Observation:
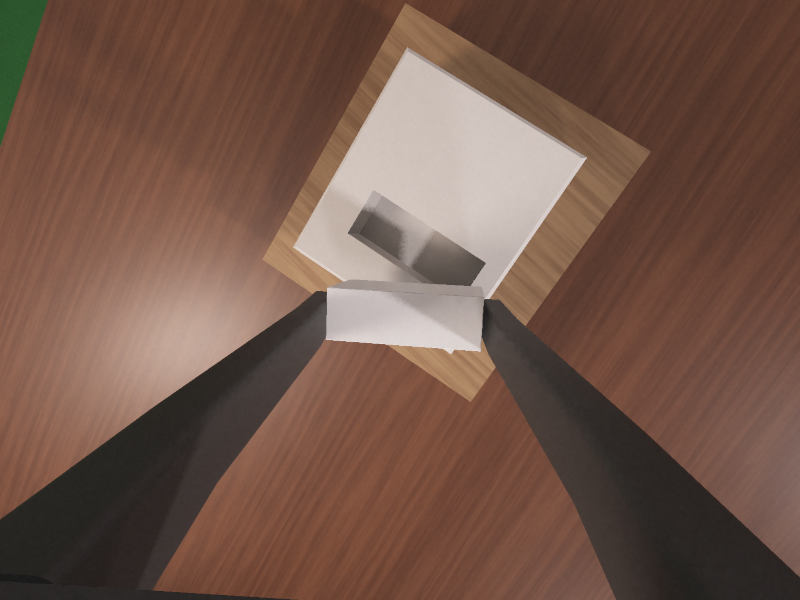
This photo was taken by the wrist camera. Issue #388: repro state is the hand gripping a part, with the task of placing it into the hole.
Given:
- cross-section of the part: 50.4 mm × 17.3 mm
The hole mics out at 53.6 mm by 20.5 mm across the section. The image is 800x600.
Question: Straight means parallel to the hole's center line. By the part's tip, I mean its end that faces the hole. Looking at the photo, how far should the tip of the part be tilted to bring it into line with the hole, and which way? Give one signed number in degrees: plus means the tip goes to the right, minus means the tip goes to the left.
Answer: 3°

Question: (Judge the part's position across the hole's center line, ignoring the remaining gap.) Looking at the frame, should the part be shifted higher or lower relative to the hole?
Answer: Higher

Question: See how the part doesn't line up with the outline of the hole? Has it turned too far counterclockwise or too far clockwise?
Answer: counterclockwise

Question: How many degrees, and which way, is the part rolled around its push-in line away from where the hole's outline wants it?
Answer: 30° counterclockwise.

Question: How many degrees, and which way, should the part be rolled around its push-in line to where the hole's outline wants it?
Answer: 30° clockwise.

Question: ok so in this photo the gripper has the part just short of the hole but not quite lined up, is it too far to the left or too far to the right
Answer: too far to the right
